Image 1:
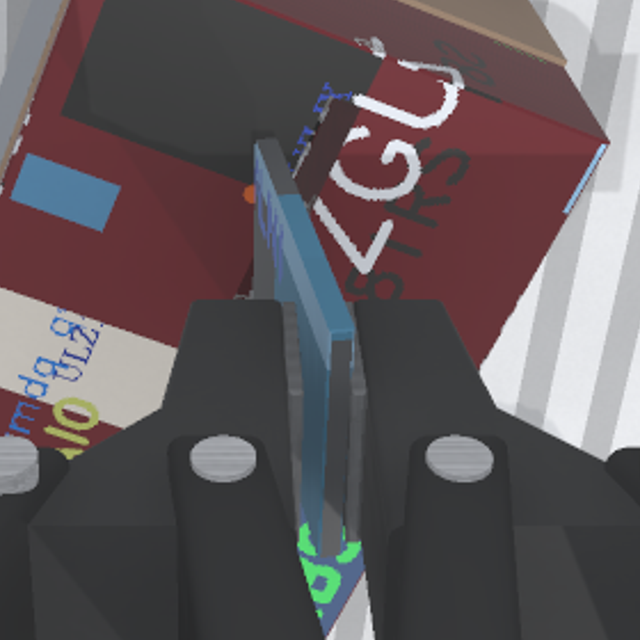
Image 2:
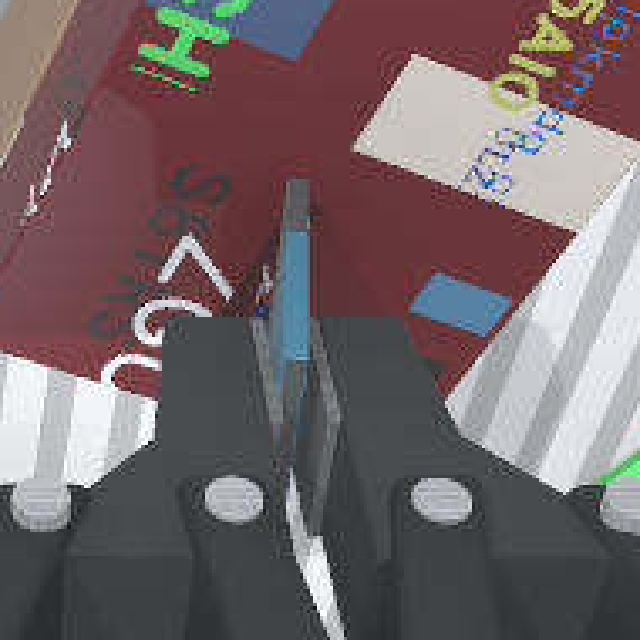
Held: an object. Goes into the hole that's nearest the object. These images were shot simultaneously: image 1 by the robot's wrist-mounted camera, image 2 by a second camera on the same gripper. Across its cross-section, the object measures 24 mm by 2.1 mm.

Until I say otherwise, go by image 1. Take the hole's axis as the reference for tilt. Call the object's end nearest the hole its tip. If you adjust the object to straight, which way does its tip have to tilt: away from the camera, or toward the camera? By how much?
Away from the camera, 5 degrees
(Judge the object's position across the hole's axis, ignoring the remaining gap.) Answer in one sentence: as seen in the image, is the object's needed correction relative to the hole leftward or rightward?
Its needed correction is rightward.
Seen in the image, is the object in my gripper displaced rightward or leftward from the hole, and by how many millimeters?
Leftward, 3.4 mm
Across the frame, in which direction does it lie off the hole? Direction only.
left
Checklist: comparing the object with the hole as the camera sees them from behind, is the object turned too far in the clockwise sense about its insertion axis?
No
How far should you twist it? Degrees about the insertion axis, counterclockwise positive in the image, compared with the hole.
-22
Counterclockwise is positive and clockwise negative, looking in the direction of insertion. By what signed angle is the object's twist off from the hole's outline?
+22°
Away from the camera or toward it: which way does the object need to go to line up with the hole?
toward
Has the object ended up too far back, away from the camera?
Yes
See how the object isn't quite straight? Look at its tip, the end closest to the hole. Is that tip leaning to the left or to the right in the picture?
Left
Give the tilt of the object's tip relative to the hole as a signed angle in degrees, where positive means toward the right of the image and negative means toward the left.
-9°
